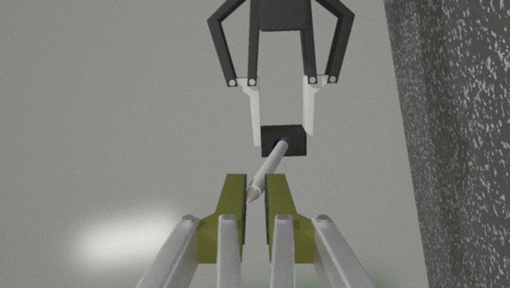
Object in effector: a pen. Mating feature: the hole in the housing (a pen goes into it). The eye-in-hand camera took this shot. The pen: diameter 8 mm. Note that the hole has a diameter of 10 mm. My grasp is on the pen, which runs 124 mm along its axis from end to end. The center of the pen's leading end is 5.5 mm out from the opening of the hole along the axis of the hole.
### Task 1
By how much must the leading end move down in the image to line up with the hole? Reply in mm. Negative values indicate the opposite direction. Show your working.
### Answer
Leading end at (284,142), hole at (279,146)
Gap along the axis ≈ 5.5 mm
Pushed straight in, it lands at (284,140)
Its miss has a component of 5.4 px up in the image
Scale that way ≈ 1.26 px/mm
Offset = 5.4 / 1.26 = 4.3 mm
So: +4.3
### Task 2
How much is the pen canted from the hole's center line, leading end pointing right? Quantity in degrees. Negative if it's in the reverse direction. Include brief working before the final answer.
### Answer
Leading end at (284,142)
50 mm back along its center line: (273,159)
If it were straight, that would be at (290,160)
The difference has a component of 16.1 px left
At about 1.58 px/mm, that's 16.1 / 1.58 = 10.2 mm
Its back end leans asin(10.2 / 50) = 12° that way, so its leading end points right
So: +12
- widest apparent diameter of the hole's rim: 13 px
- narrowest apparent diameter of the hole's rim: 12 px
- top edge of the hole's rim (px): (279,139)
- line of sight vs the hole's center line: 14°
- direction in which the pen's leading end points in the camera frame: [0.21, -0.23, 0.95]
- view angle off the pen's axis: 15°
